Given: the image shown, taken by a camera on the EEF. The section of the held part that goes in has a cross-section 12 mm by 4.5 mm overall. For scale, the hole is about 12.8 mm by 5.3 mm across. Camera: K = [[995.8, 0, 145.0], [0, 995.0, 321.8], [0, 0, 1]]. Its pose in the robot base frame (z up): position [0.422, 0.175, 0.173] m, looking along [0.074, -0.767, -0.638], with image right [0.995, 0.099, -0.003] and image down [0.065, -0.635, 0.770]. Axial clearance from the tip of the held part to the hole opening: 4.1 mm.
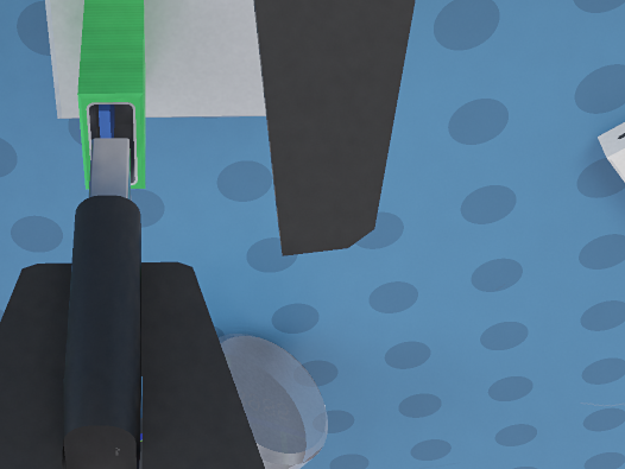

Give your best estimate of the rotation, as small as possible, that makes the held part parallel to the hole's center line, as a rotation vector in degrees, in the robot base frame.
[0, 0, 0]
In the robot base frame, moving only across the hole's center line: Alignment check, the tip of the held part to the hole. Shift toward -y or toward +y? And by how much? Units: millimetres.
1.2 mm +y
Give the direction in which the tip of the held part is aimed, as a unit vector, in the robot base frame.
[0.00, 0.00, -1.00]
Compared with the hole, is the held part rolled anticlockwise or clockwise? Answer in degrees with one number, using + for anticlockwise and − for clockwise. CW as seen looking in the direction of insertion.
-1
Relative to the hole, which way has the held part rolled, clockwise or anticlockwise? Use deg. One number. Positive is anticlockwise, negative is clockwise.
-1
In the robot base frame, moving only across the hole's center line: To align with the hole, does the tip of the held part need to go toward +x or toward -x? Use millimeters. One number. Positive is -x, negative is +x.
+0.1
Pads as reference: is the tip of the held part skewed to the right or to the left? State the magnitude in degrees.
1 degree right
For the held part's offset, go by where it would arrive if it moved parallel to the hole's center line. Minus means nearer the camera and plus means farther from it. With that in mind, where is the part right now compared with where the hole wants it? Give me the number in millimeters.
+1.2 mm
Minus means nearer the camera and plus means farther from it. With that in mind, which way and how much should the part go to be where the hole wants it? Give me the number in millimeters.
-1.2 mm
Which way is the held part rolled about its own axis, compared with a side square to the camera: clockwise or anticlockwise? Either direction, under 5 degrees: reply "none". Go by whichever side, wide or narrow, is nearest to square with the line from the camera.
none
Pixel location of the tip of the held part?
[112, 175]
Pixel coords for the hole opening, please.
[112, 145]
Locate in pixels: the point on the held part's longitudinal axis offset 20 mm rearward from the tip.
[107, 297]
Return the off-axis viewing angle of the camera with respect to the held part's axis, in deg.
42
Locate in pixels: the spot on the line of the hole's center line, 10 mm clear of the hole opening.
[110, 200]
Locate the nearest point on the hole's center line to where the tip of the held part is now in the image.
[112, 167]
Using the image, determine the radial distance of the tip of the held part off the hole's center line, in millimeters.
1.2
